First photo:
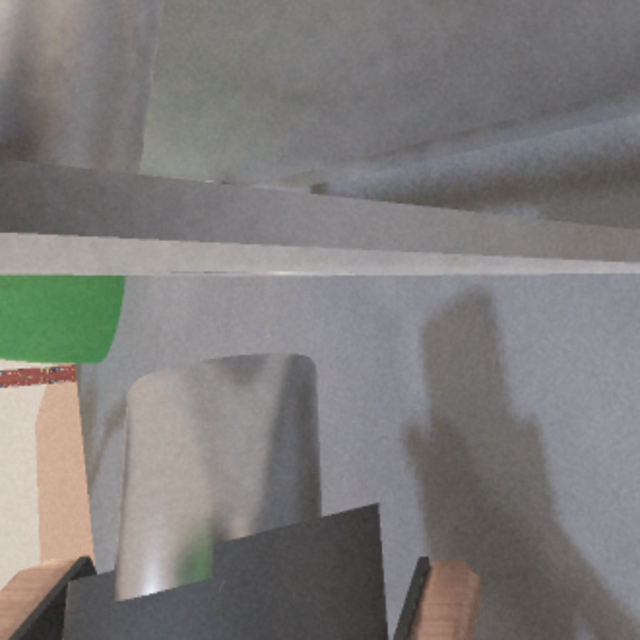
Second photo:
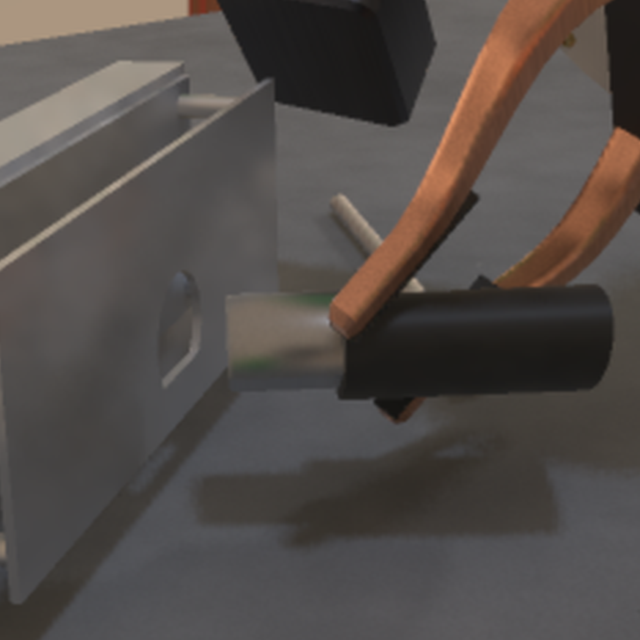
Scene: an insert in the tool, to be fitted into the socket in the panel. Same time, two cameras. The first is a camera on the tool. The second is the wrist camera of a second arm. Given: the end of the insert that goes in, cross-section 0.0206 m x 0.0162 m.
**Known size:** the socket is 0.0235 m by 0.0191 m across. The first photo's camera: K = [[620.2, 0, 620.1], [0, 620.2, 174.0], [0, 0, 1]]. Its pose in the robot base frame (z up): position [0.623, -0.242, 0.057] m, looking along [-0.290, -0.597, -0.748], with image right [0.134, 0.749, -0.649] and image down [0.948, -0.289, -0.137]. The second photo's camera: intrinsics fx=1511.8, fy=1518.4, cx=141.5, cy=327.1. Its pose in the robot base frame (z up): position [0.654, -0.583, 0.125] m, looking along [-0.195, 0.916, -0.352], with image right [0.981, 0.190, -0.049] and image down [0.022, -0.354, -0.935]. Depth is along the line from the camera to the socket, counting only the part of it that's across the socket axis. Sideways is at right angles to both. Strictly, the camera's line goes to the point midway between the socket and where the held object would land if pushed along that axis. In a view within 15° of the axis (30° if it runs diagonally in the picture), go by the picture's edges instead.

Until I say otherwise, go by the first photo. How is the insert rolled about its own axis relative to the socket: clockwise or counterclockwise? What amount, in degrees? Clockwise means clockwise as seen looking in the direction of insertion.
30° clockwise
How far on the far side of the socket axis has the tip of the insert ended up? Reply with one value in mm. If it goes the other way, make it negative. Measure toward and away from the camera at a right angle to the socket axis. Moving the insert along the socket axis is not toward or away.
9.2
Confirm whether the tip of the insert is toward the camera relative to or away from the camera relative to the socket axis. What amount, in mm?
9.2 mm away
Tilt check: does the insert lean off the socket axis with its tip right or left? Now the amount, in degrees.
5° left
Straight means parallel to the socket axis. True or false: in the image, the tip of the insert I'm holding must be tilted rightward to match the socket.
True
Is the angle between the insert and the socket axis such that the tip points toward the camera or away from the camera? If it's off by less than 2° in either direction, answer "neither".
Away
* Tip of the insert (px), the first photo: [228, 373]
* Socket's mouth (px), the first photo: [280, 273]
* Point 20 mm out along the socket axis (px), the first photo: [263, 442]
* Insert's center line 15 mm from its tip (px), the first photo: [226, 499]
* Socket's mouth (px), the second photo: [180, 333]
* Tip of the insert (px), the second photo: [228, 353]
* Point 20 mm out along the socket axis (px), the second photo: [283, 343]
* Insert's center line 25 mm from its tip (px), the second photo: [370, 347]
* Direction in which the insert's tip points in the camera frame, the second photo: [-1.00, 0.04, 0.07]
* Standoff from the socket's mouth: 12.9 mm
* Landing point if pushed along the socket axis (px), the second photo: [160, 346]
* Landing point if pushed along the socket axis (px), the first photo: [239, 273]
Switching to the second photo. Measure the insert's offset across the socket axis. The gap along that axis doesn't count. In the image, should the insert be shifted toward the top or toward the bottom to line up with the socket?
Toward the top
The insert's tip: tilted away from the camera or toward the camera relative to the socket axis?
Toward
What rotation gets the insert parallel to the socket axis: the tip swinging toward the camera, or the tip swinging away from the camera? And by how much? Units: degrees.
17° away
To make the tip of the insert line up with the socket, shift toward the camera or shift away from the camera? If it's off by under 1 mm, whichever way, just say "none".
Away
